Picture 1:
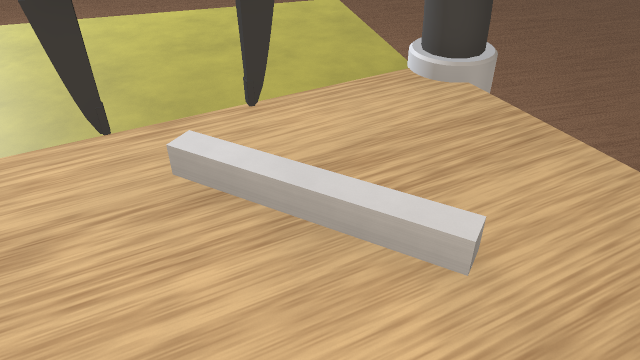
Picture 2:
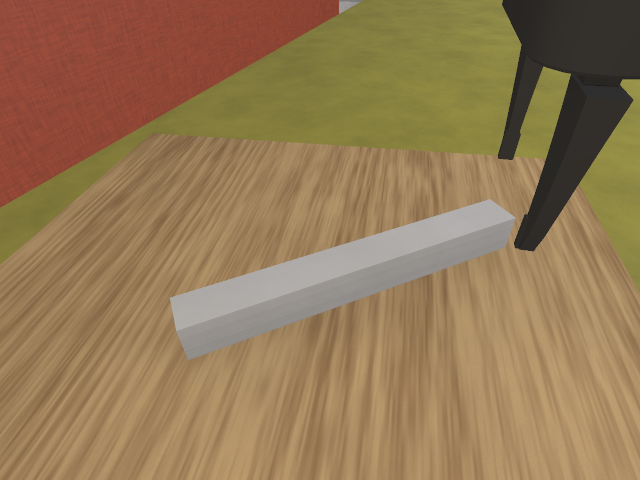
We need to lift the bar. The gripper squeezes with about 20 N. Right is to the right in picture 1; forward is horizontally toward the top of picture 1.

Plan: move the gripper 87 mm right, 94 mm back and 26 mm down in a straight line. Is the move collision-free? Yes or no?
No
